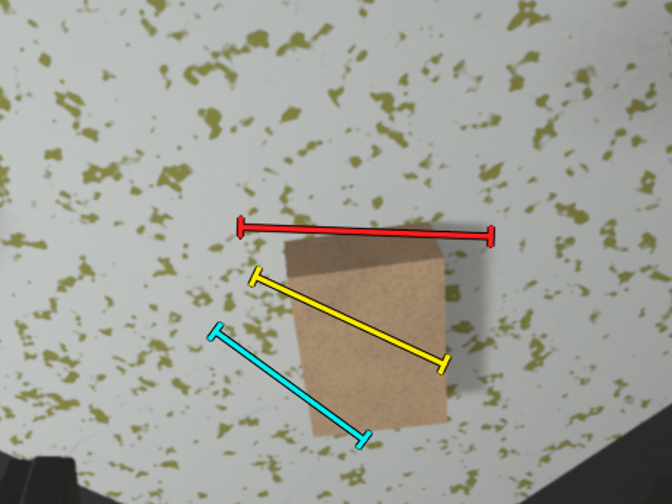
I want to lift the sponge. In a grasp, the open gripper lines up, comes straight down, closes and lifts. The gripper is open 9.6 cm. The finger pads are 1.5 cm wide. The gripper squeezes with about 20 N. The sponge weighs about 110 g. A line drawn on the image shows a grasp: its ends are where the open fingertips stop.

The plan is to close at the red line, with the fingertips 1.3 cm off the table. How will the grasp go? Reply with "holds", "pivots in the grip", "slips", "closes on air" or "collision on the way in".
slips
